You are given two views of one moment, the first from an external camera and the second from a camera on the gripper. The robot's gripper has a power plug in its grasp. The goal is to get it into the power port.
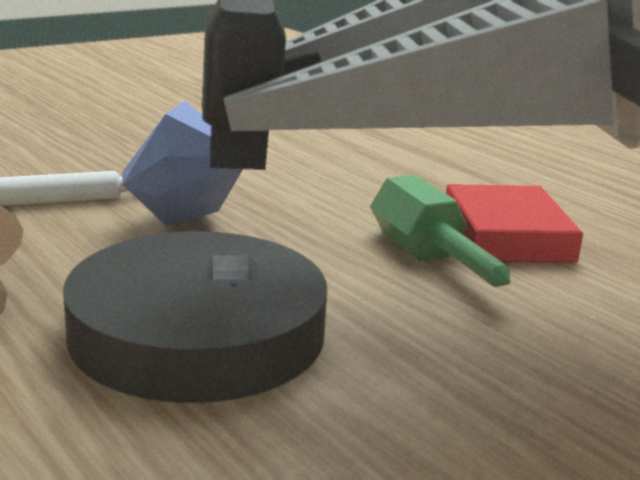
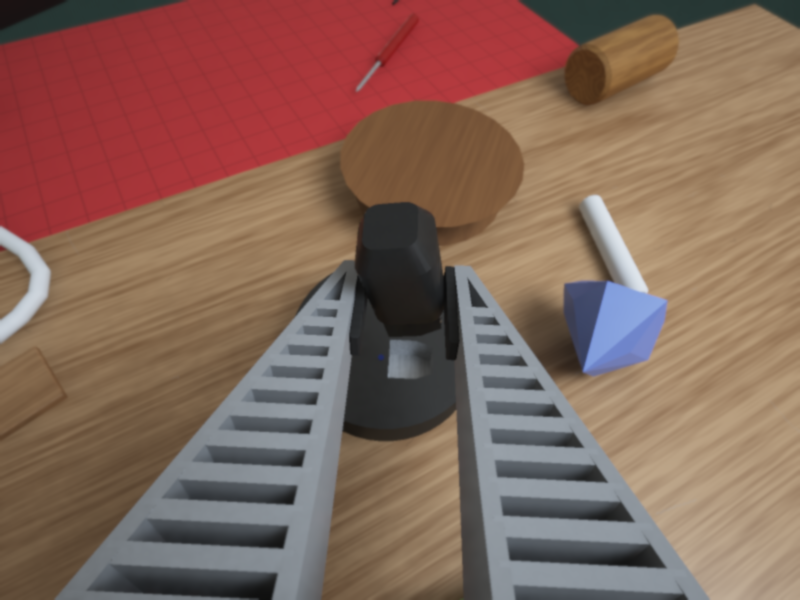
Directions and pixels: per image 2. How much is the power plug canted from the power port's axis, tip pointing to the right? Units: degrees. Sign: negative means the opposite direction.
10
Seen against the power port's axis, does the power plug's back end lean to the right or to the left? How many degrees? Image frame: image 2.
Left, 10 degrees
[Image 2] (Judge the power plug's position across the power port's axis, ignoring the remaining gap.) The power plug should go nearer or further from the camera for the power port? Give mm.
Further, 0.8 mm.
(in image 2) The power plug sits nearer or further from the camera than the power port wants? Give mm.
Nearer, 0.8 mm.
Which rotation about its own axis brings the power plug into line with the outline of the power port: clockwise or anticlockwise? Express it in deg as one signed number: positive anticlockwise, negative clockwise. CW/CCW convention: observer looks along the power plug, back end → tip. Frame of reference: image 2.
0
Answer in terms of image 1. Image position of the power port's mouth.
[231, 267]
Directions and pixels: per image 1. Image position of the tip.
[236, 155]
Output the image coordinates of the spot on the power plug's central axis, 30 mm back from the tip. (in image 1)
[244, 44]
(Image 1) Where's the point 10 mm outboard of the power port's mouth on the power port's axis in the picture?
[232, 233]
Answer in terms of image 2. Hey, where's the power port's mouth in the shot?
[411, 359]
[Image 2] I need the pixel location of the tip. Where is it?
[415, 314]
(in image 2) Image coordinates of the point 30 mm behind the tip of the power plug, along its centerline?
[398, 252]
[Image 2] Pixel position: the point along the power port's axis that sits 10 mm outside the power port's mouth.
[412, 346]
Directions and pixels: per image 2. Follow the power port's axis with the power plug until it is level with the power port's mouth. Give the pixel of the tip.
[410, 361]
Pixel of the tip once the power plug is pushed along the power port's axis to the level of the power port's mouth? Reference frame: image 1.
[235, 267]
